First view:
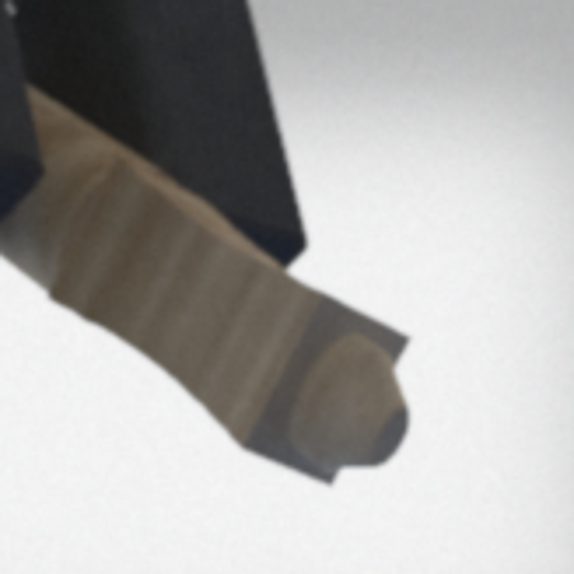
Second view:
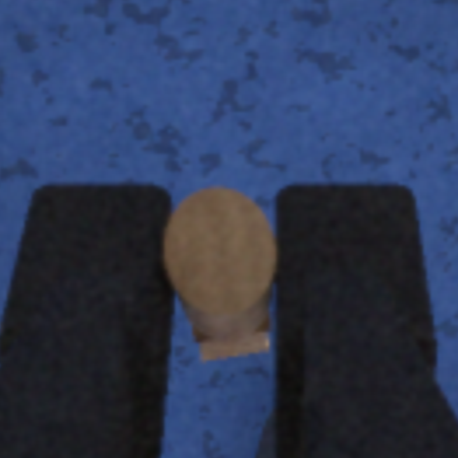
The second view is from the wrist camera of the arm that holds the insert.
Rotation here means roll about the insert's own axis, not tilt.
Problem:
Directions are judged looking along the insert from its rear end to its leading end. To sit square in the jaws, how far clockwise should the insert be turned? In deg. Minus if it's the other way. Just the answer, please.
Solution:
10

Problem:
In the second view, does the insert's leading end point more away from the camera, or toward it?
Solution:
away

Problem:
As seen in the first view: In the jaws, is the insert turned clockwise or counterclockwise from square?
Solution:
clockwise

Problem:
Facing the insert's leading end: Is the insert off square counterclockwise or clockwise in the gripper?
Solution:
clockwise

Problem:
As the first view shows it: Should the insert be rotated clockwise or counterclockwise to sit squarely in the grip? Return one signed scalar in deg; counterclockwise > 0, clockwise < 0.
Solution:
10
